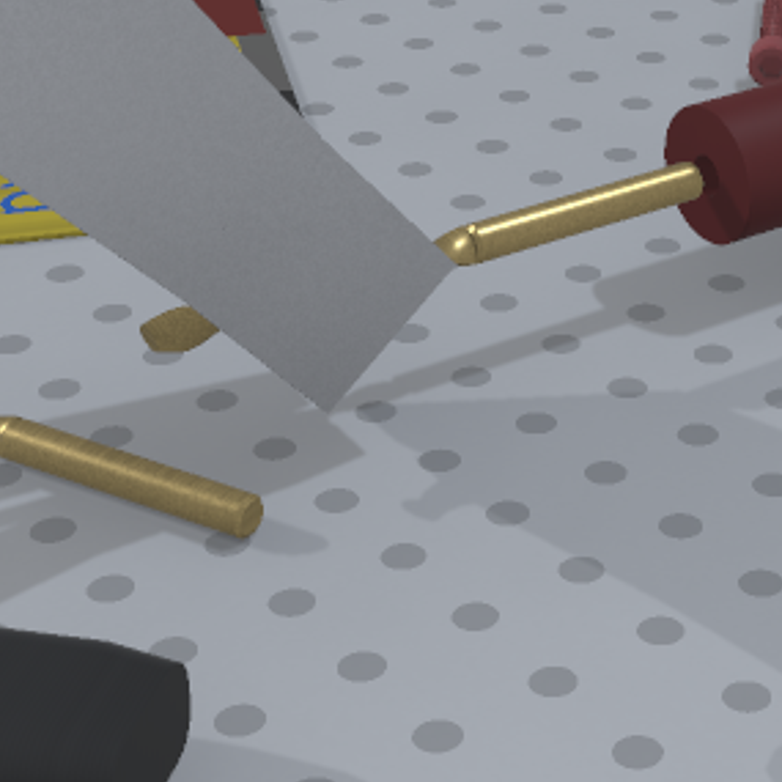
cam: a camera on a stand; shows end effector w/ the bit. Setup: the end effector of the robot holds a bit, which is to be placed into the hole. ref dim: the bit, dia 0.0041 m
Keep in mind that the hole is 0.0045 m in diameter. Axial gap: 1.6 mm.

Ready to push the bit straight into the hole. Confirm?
Yes. It's lined up and straight, so slide it straight in.
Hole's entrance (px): (706, 175)
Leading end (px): (694, 179)
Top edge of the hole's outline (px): (700, 154)
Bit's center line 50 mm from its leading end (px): (259, 306)
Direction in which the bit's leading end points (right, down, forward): [0.80, -0.24, 0.56]
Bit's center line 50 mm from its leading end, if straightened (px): (258, 305)
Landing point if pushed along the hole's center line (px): (706, 175)
